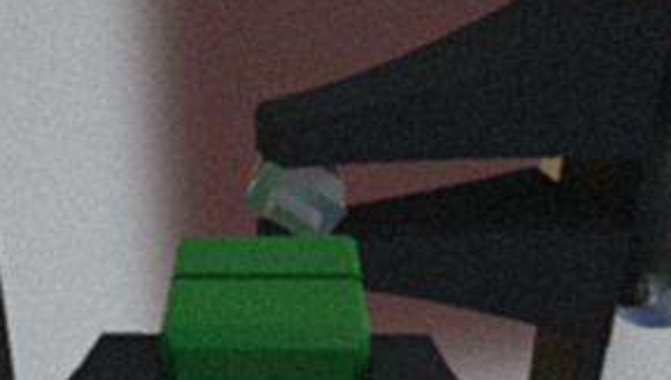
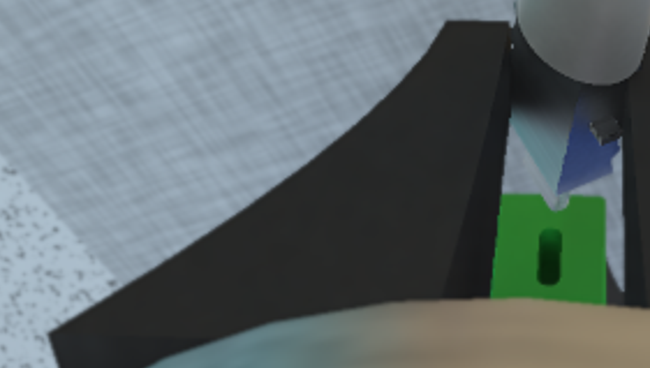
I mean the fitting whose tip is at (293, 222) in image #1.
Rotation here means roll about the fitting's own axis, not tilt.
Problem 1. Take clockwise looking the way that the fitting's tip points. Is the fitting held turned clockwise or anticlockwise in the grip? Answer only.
Anticlockwise
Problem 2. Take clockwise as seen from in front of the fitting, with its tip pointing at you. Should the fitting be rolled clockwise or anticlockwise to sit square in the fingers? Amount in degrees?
Anticlockwise, 31°
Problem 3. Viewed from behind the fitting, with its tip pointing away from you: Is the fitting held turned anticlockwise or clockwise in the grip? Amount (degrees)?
Anticlockwise, 31°
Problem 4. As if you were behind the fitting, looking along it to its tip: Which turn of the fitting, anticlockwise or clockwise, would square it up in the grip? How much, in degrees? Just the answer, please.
Clockwise, 31°
